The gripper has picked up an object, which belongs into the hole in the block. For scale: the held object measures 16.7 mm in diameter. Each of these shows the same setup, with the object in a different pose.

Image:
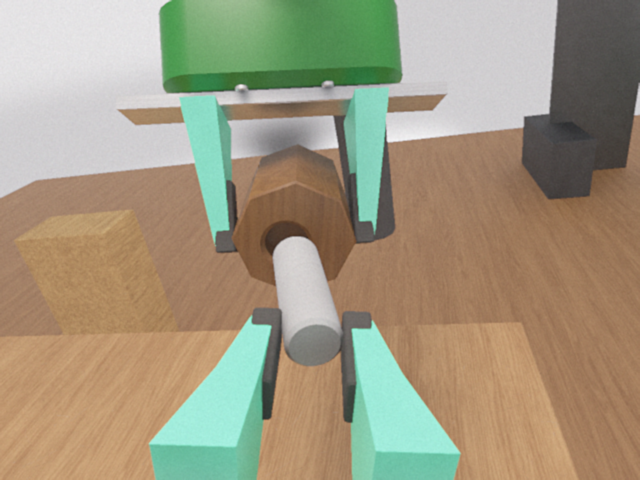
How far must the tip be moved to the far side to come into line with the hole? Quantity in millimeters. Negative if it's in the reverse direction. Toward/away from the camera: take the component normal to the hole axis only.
0

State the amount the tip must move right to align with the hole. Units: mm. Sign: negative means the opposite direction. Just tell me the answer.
-4

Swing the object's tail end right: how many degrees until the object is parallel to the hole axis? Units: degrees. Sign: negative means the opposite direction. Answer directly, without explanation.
-7

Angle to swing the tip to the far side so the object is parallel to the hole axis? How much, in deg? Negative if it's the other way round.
-1
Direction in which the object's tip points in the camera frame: [-0.17, -0.44, 0.88]

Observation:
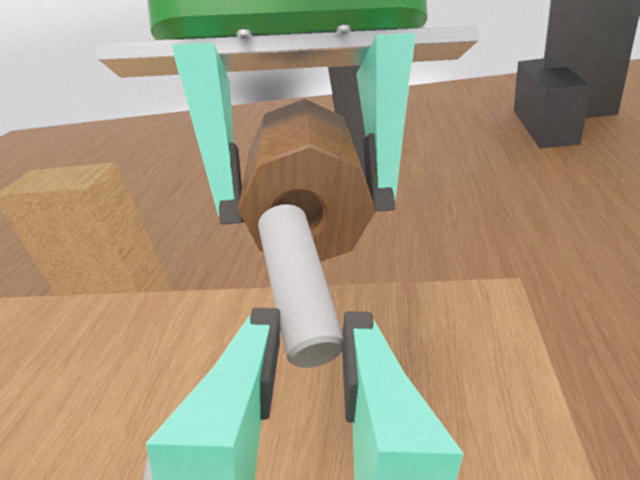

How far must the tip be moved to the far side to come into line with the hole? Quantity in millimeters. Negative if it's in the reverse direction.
0

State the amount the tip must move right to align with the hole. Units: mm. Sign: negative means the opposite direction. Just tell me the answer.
+6

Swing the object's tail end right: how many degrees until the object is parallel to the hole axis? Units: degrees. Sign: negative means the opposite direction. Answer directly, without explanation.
-11

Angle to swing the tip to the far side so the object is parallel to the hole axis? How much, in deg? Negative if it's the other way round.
+16
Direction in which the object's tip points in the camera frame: [-0.25, -0.74, 0.63]

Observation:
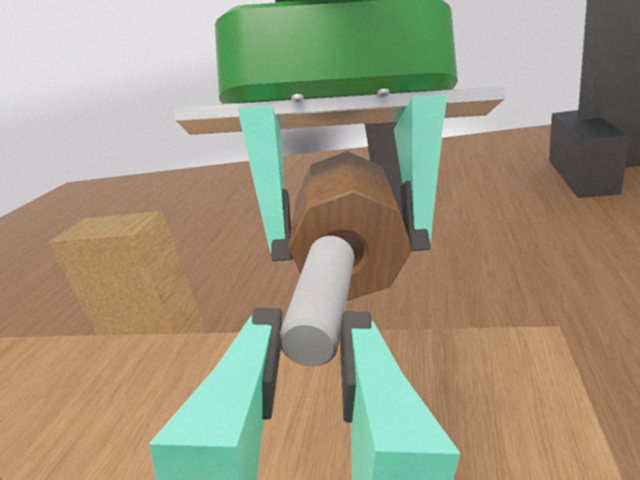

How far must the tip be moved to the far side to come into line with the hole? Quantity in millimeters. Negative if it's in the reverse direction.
+3

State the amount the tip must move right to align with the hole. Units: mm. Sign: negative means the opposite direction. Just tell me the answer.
+4

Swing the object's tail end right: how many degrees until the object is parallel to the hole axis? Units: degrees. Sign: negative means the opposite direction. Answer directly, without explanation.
+8
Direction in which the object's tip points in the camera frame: [0.13, -0.44, 0.89]

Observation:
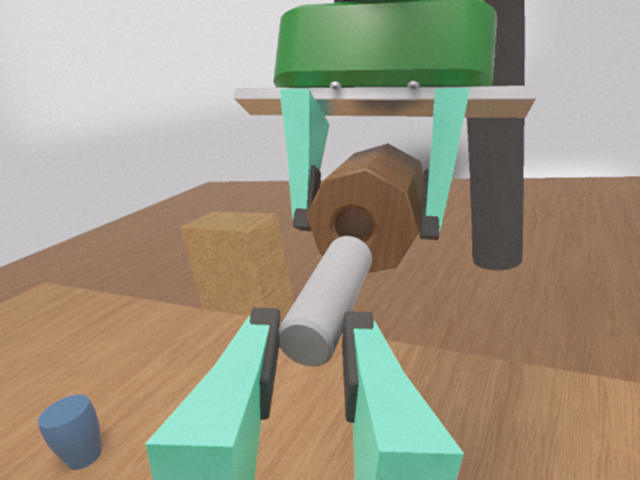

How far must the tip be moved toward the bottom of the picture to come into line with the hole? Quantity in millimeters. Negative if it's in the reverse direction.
0

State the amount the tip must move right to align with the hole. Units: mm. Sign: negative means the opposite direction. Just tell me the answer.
-6

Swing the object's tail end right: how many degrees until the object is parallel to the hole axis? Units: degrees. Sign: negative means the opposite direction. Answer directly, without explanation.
0

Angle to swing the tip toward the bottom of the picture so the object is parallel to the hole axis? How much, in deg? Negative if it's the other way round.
+4
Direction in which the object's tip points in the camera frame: [0.28, -0.44, 0.85]

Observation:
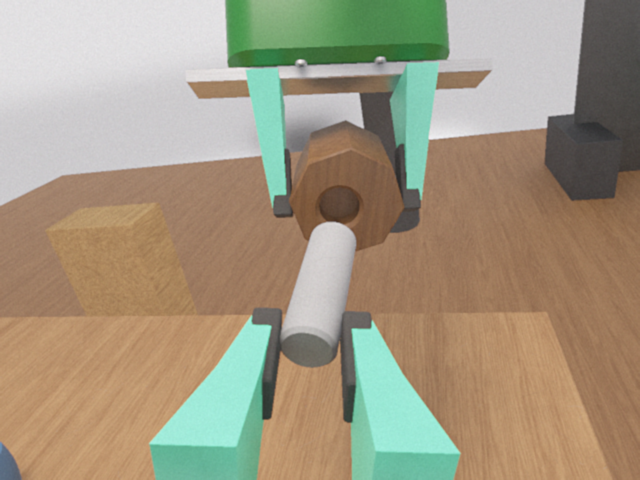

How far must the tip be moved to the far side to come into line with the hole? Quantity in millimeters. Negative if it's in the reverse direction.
0

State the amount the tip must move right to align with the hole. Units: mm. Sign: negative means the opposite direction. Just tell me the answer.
+3

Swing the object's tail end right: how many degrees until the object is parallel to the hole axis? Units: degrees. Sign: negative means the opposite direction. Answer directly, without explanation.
+9

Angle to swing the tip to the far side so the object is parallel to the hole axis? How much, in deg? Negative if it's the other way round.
+9
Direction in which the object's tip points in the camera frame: [0.15, -0.58, 0.80]

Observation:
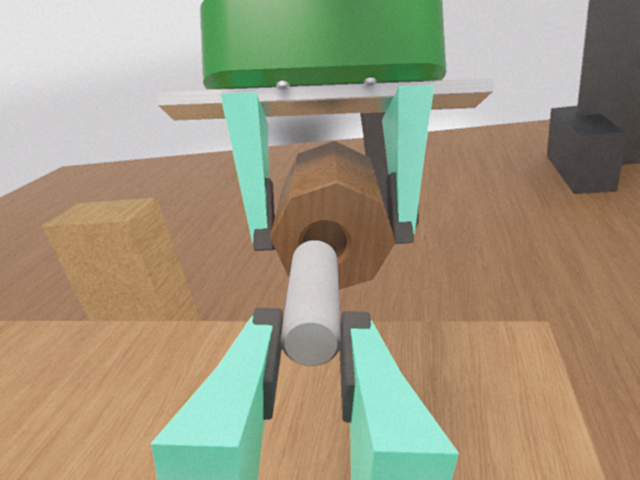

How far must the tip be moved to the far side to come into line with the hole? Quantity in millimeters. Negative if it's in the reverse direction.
-3

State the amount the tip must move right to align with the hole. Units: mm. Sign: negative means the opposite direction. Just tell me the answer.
+4

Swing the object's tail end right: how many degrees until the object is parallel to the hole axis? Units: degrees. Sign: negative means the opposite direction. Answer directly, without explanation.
0

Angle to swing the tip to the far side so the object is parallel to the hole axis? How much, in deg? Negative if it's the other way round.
-4
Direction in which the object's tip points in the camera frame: [-0.01, -0.40, 0.92]

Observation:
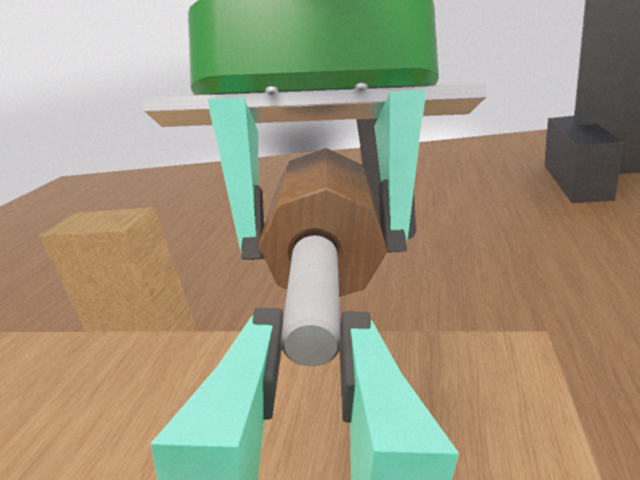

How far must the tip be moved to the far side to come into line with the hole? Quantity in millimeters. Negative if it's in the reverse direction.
0

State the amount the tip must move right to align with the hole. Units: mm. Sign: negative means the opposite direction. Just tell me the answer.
0

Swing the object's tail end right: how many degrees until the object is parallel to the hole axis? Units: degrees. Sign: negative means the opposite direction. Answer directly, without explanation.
0

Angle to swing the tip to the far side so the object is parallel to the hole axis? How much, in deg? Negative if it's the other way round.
0
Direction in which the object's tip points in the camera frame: [-0.01, -0.44, 0.90]

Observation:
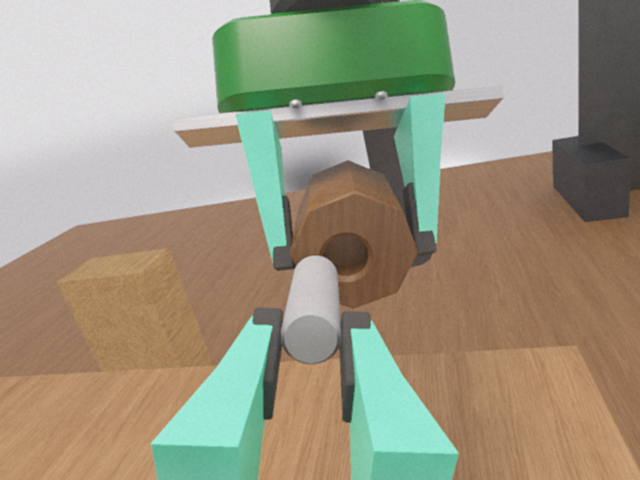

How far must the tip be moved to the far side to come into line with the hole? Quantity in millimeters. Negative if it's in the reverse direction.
-6

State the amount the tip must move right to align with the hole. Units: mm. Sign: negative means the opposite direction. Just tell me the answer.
+12

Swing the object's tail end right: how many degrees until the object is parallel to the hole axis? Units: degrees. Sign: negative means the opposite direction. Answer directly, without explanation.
0

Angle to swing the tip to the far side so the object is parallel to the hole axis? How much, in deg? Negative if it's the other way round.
-7
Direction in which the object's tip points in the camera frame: [0.00, -0.25, 0.97]
